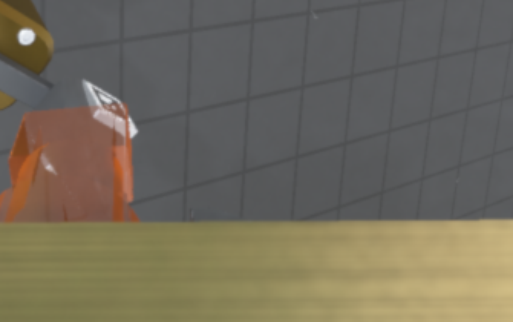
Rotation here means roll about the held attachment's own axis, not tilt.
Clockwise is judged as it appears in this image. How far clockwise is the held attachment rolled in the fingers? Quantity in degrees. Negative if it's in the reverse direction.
-5
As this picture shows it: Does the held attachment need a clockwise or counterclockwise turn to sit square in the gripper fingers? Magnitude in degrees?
Clockwise, 5°
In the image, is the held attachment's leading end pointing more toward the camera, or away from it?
Away
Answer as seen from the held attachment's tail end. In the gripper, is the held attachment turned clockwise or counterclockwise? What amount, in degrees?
Counterclockwise, 5°
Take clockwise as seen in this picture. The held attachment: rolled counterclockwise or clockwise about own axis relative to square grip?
Counterclockwise
